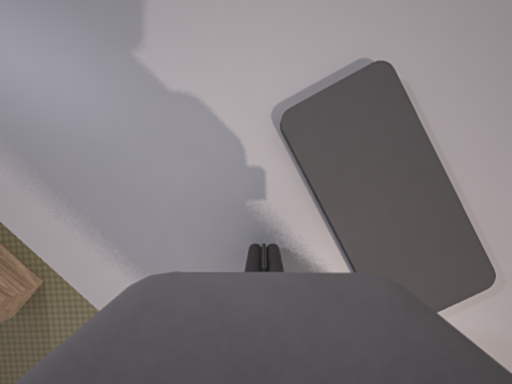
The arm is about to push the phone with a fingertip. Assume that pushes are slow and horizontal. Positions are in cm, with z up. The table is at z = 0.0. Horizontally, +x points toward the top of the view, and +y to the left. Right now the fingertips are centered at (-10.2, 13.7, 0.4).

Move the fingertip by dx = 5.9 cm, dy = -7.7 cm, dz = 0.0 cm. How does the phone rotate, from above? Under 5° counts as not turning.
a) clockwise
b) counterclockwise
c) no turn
a
